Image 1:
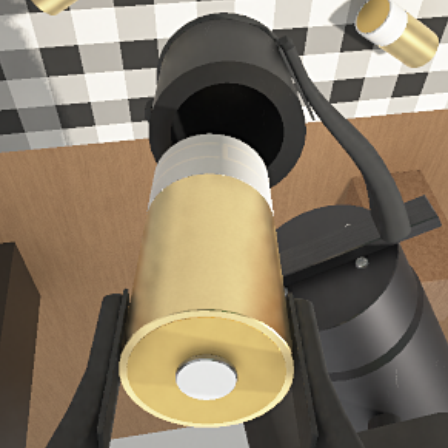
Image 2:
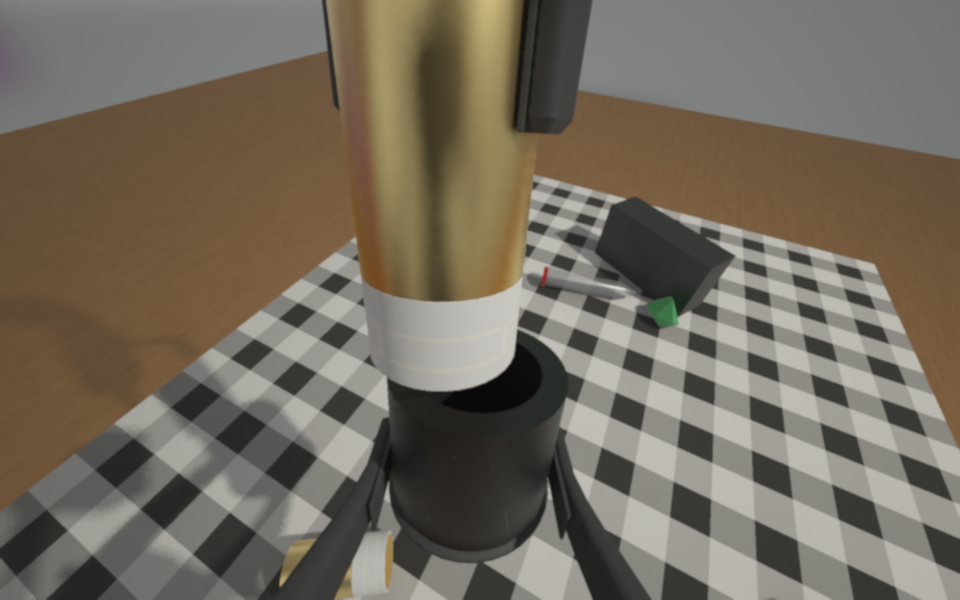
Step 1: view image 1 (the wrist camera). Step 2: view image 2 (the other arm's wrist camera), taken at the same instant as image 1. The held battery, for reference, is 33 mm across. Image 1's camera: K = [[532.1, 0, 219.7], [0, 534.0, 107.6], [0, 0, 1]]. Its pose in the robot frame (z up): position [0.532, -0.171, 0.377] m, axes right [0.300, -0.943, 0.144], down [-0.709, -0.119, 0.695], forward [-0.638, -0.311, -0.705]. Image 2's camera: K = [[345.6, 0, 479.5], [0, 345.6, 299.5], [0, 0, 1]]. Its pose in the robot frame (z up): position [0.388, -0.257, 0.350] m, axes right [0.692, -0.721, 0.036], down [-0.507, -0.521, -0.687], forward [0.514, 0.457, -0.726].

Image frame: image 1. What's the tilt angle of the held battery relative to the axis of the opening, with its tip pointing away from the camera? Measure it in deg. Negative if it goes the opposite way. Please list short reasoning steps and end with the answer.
If it were straight, the held battery would be seen about 34° from end-on
It's seen about 35° from end-on
Its rear end leans 35 - 34 = 1° away from the camera, so its tip points toward the camera
Answer: -1
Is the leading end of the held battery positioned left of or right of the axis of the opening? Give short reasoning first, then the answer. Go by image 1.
Tip at [211, 183], opening at [227, 135]
Gap along the axis ≈ 10.8 mm
Pushed straight in, it lands at [210, 163]
Its miss has a component of 17.3 px left
Scale that way ≈ 3.31 px/mm
Offset = 17.3 / 3.31 = 5.2 mm
Answer: left
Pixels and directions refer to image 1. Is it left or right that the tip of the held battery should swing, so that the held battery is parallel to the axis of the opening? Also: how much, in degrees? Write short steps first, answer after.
Tip at [211, 183]
50 mm back along its center line: [207, 325]
If it were straight, that would be at [211, 321]
The difference has a component of 4.3 px left
At about 4.9 px/mm, that's 4.3 / 4.9 = 0.9 mm
Its rear end leans asin(0.9 / 50) = 1° that way, so its tip points right
Answer: left, 1°
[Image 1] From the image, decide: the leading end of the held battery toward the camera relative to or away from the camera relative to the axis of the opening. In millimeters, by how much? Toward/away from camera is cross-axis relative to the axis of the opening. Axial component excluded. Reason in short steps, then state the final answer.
Image 1: tip at [211, 183], opening at [227, 135]
Image 2: tip at [443, 343], opening at [478, 365]
Let g be the gap along the axis, d the offset away from image 1's camera, and s the offset to the right in image 1
s ≈ -5.2 mm
In image 1 it looks 13.4 mm out along the axis: 0.48 g + 0.88 d + 0.03 s = 13.4
In image 2 it looks 4.5 mm out along the axis: 0.79 g - 0.56 d - 0.23 s = 4.5
Solving: g = 10.9 mm, d = 9.5 mm
Answer: away, 9.5 mm
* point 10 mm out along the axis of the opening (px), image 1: [228, 152]
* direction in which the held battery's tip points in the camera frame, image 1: [0.00, -0.46, 0.89]
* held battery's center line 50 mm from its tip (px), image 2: [442, 95]
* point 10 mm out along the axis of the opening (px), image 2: [480, 333]
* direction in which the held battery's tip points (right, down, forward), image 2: [-0.04, 0.89, 0.46]
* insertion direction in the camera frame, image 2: [-0.07, 0.89, 0.45]
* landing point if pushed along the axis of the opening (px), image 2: [442, 379]
